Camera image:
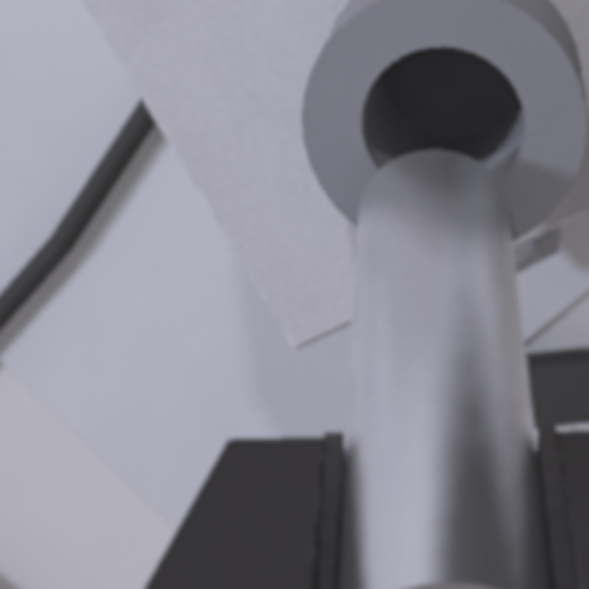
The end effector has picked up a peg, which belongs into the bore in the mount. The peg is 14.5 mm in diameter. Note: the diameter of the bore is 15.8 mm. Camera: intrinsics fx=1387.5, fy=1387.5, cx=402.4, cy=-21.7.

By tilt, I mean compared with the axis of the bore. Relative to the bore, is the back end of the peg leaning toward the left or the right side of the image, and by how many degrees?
Toward the right side, 7 degrees
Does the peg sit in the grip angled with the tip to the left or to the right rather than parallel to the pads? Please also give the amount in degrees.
0 deg
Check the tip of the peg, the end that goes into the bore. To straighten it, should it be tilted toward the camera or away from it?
Away from it
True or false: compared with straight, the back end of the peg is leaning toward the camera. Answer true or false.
false
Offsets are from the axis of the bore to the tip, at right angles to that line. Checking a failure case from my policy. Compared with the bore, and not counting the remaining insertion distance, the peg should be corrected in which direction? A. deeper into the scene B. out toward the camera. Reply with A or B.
B
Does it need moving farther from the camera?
No.
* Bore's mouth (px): (442, 125)
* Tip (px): (433, 213)
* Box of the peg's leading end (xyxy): [359, 150, 508, 274]
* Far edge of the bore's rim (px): (429, 200)
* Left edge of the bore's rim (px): (362, 110)
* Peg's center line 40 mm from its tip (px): (443, 540)
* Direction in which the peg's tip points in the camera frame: [0.00, -0.42, 0.91]
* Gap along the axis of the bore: 1.7 mm
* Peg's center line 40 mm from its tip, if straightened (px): (394, 445)
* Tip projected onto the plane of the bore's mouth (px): (434, 207)
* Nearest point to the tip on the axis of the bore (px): (441, 131)
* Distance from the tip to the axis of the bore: 8.5 mm
